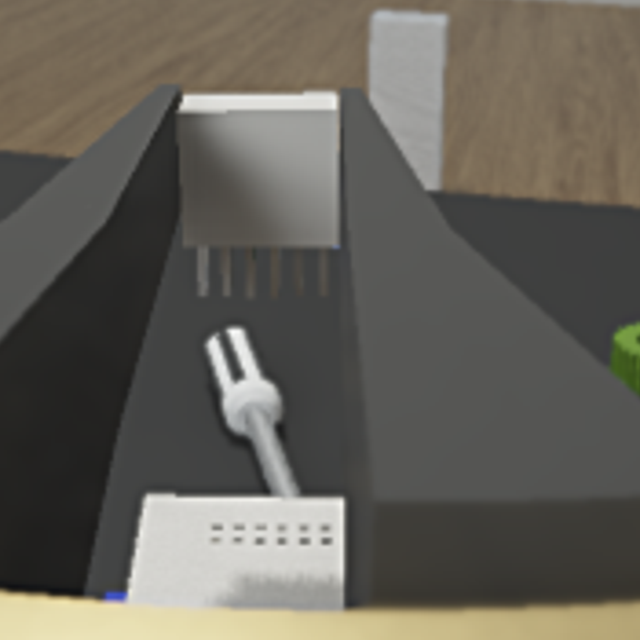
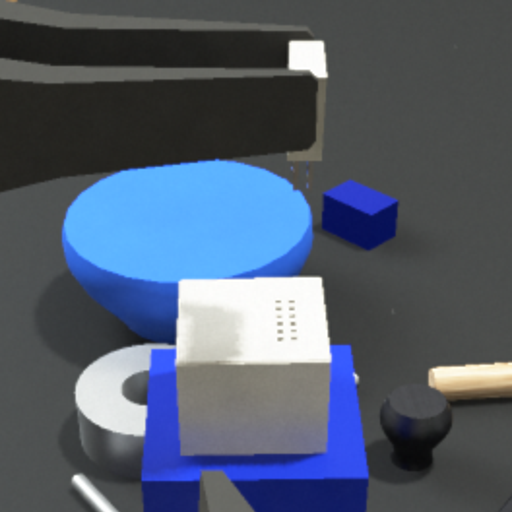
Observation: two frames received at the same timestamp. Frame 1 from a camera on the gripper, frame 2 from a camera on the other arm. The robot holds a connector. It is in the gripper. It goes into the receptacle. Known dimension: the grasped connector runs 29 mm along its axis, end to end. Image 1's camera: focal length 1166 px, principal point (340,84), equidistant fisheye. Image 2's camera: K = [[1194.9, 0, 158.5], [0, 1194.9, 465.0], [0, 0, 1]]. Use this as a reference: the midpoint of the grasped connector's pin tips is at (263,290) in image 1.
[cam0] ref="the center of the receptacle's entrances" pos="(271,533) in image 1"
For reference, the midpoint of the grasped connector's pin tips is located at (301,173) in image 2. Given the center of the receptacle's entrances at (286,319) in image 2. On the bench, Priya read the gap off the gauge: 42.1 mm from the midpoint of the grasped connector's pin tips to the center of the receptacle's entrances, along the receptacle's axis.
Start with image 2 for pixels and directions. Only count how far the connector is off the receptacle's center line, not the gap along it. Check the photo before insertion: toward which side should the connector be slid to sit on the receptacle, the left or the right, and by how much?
The left, 3.1 mm

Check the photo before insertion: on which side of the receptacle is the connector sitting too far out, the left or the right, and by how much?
The right, 3.1 mm

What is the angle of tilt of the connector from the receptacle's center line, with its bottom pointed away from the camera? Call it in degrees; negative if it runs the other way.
-2

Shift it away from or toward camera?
Toward

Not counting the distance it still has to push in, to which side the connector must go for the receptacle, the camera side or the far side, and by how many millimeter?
To the camera side, 1.2 mm.

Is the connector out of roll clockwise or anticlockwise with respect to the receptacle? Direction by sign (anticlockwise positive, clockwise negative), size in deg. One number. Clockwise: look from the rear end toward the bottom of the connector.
-2
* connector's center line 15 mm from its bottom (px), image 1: (261,194)
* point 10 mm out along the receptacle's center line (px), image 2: (286,287)
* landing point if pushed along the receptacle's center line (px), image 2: (298,317)
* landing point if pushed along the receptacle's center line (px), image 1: (265,522)
